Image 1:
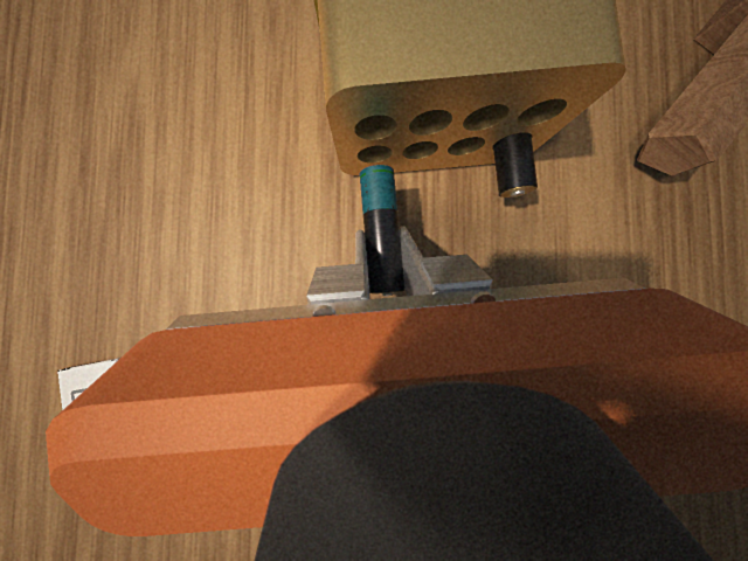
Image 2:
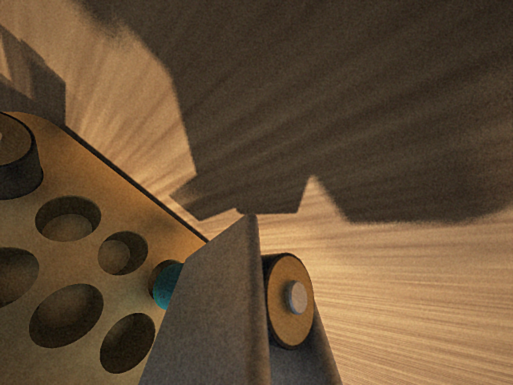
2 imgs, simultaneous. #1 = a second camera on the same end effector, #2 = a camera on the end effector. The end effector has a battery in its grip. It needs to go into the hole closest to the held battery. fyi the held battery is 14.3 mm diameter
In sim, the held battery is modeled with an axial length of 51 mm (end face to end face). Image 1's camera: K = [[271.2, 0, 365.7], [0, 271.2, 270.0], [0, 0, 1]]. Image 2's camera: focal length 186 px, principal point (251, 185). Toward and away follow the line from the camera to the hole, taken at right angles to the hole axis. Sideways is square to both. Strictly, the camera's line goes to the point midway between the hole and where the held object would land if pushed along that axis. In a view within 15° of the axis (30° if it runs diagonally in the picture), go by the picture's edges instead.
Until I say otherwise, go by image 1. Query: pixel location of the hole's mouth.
(374, 154)
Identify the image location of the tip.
(376, 171)
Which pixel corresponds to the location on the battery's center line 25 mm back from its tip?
(381, 231)
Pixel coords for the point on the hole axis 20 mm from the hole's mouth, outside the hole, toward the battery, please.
(378, 201)
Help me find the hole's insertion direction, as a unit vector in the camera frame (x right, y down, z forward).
[-0.08, -0.99, 0.06]
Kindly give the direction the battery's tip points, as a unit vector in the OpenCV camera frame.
[-0.08, -0.99, 0.06]
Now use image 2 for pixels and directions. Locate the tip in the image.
(174, 285)
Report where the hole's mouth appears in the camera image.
(169, 280)
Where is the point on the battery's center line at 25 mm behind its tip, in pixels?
(213, 289)
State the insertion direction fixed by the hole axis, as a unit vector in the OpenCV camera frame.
[-0.68, 0.32, 0.66]
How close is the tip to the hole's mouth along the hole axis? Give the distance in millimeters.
8 mm
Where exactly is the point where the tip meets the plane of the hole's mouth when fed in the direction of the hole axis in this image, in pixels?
(165, 284)
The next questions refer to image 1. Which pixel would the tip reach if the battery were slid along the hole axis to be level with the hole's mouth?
(374, 152)
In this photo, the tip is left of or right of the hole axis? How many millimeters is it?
0 mm
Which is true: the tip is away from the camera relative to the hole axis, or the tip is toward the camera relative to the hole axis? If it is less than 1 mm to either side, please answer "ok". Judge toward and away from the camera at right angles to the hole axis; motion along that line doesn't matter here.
toward
